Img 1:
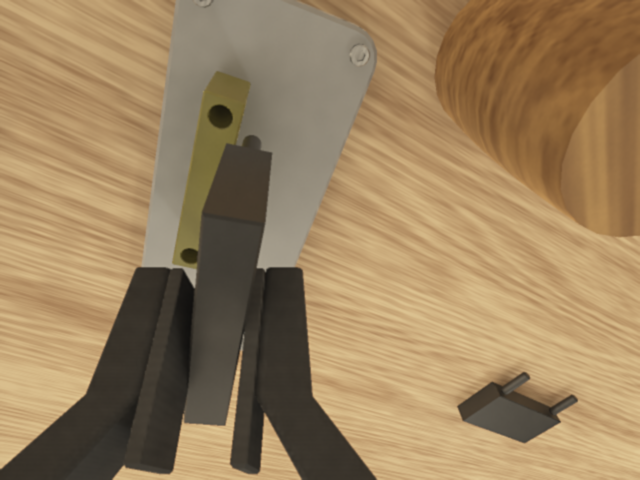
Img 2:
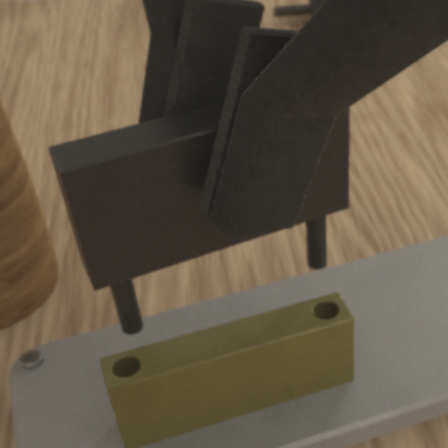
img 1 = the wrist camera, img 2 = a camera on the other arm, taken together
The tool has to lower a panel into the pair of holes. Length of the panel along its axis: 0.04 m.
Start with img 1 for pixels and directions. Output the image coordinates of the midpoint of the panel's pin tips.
(240, 217)
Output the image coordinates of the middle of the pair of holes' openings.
(203, 194)
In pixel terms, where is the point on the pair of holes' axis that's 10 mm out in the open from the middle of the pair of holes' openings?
(196, 216)
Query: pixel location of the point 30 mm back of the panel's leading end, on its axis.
(224, 302)
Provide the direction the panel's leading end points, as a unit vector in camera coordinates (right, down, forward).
[-0.06, -0.58, 0.82]
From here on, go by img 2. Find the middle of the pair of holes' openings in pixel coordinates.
(229, 337)
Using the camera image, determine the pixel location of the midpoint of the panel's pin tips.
(228, 295)
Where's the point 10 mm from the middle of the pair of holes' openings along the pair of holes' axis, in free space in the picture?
(223, 298)
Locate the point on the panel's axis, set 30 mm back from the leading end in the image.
(211, 168)
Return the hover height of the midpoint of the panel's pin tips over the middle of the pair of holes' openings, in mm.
1.5 mm
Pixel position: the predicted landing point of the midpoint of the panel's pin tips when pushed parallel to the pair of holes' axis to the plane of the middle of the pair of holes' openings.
(229, 301)
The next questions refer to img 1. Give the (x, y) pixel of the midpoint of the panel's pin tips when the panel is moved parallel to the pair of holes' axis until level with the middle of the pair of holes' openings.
(241, 214)
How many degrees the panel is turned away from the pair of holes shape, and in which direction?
6° counterclockwise
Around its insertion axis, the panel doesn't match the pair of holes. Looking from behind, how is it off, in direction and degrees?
Counter-clockwise by 6°
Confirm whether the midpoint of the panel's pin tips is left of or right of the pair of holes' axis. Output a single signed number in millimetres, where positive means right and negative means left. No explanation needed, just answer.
9.8
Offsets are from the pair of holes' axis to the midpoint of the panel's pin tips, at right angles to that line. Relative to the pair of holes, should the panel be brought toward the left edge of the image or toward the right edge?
It should be brought toward the left edge.
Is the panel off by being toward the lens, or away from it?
Away from the lens, 2.9 mm.
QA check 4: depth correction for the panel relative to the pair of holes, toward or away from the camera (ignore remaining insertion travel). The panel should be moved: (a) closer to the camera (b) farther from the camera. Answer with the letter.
a
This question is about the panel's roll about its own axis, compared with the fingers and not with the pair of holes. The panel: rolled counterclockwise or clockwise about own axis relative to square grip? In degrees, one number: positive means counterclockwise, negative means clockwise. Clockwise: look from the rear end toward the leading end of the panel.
-14
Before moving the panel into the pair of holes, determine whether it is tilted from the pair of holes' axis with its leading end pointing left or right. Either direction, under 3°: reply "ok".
ok
